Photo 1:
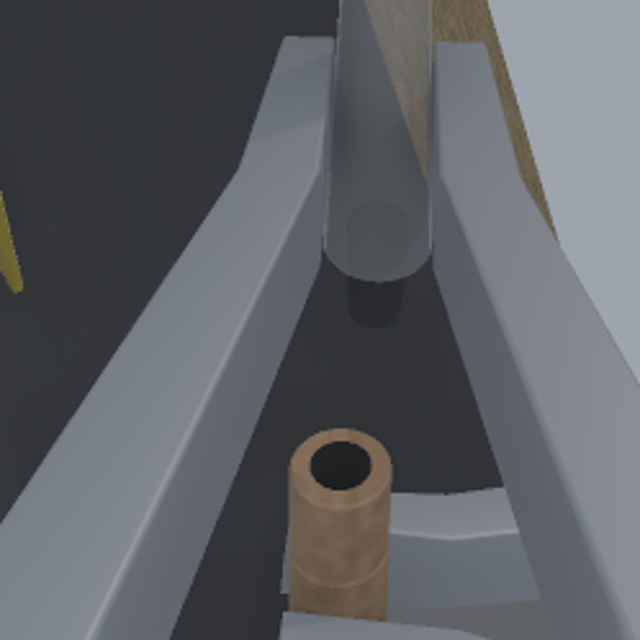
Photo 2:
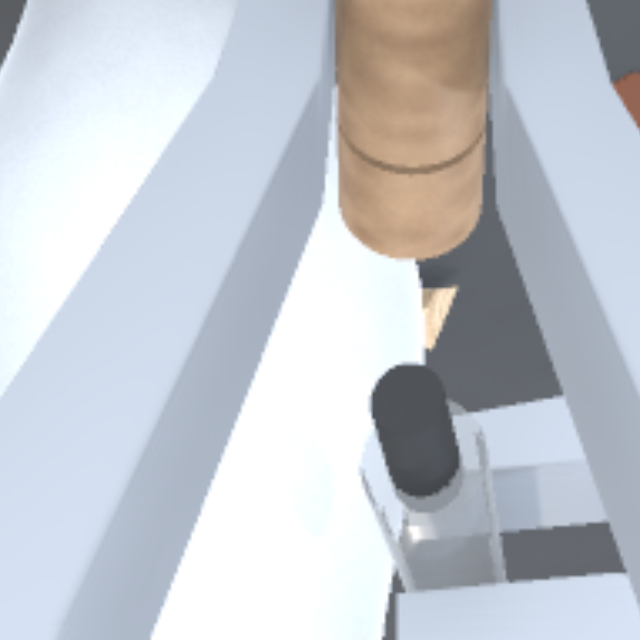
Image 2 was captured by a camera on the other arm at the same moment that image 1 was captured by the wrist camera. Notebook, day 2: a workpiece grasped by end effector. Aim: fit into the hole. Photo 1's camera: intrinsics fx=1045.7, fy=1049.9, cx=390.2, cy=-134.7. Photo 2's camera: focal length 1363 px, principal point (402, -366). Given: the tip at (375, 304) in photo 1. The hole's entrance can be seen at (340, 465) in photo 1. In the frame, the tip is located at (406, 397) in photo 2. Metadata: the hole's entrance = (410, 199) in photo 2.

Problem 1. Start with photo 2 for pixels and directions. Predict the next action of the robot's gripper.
Swing the workpiece's back end 10 deg to the left, pivoting on its tip. Shift the workpiece 4 mm further from the camera. Then push it straight in.
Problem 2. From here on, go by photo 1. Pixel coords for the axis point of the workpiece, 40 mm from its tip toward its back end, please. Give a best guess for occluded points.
(384, 49)
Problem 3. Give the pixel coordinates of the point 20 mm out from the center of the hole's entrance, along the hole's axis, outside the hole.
(343, 339)
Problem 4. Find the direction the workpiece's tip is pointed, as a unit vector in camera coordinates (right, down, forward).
[-0.03, 0.92, 0.40]
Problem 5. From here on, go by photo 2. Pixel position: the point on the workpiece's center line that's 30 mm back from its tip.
(449, 555)
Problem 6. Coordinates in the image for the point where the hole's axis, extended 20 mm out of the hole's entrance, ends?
(407, 327)
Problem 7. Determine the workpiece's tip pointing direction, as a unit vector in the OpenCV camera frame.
[-0.17, -0.87, -0.47]
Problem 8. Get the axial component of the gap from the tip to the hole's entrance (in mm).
25 mm
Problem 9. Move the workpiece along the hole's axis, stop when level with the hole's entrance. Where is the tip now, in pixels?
(409, 236)
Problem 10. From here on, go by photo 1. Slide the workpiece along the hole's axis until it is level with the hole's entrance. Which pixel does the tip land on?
(371, 465)
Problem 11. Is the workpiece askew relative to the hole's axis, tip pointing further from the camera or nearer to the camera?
further
